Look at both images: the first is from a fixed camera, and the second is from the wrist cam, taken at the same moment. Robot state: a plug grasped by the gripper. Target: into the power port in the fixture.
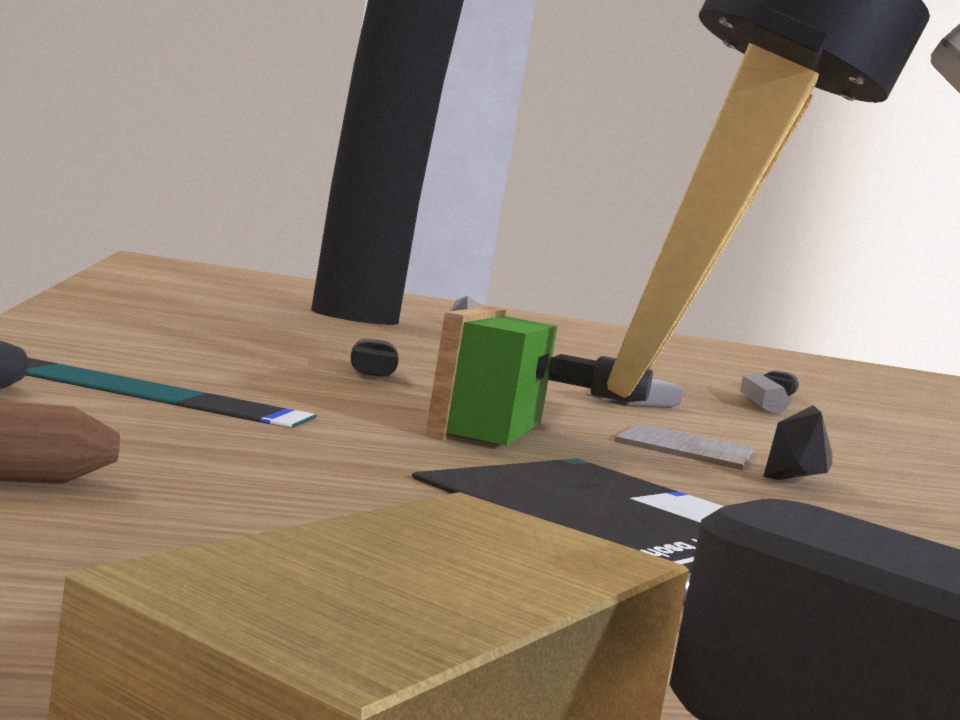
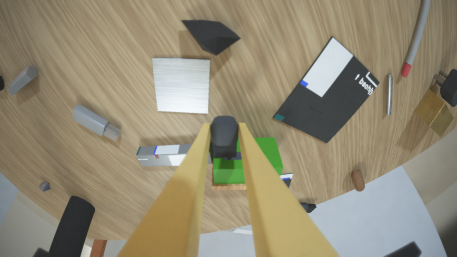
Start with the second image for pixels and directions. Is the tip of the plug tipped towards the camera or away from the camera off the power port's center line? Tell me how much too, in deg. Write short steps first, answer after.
If it were straight, the plug would be seen about 43° from end-on
It's seen about 43° from end-on
Its back end leans 43 - 43 = 0°
Answer: 0°
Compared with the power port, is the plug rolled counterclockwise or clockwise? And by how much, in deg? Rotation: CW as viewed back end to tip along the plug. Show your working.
Across its tip, its midline runs from x=213, y=153 to x=236, y=153
Matched to the power port, that would run from x=213, y=153 to x=236, y=153
So it's rolled about 0°
Answer: 0°
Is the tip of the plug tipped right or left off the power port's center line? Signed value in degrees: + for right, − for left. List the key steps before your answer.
Tip at x=224, y=153
30 mm back along its center line: x=224, y=124
If it were straight, that would be at x=224, y=124
The difference has a component of 0.0 px left
At about 1.41 px/mm, that's 0.0 / 1.41 = 0.0 mm
Its back end leans asin(0.0 / 30) = 0° that way
Answer: 0
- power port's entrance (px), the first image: x=541, y=367
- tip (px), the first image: x=553, y=367
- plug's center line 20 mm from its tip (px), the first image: x=609, y=377
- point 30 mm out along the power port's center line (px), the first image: x=626, y=384
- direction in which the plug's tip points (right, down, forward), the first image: [-0.95, -0.19, 0.23]
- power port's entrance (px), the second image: x=235, y=155
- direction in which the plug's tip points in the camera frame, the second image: [0.00, 0.79, 0.61]
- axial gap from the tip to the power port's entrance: 2.6 mm
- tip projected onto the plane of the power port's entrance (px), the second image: x=224, y=156
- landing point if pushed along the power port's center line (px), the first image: x=546, y=365
